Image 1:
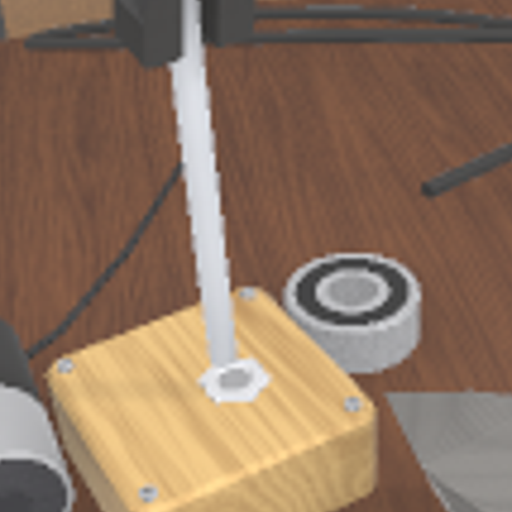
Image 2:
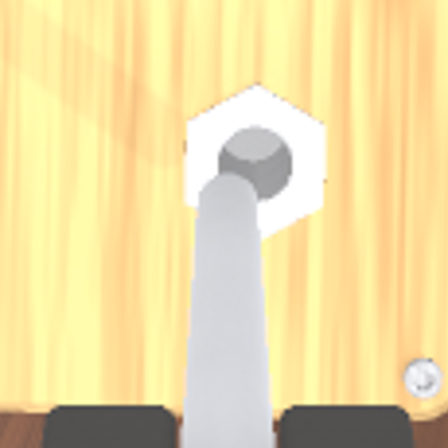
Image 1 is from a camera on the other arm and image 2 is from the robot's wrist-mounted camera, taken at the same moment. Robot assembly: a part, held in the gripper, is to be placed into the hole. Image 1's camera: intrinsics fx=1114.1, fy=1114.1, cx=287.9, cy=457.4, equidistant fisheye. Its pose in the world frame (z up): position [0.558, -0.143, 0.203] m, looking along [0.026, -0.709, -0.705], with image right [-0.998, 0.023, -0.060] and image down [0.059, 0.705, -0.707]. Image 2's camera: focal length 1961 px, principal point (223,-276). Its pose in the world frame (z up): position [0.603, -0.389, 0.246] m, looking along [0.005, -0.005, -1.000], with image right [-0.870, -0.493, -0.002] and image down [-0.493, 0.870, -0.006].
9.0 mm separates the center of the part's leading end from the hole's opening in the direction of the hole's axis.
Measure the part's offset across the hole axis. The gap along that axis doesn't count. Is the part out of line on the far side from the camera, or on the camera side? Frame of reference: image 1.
On the camera side, 3.3 mm.
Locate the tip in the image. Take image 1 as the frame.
(223,358)
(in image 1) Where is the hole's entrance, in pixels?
(234,377)
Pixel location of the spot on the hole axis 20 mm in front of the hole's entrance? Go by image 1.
(226,312)
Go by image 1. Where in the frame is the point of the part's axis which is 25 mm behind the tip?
(212,272)
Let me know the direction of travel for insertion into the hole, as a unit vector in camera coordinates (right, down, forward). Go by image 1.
[0.06, 0.71, 0.70]
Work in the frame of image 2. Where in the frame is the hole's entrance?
(255,165)
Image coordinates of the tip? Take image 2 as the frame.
(227,204)
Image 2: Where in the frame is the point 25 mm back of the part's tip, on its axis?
(227,267)
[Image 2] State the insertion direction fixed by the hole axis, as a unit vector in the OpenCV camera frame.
[0.00, 0.01, 1.00]
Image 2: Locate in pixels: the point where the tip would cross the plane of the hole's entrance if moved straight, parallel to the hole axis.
(227,185)
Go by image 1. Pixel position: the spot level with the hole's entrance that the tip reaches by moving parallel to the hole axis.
(227,387)
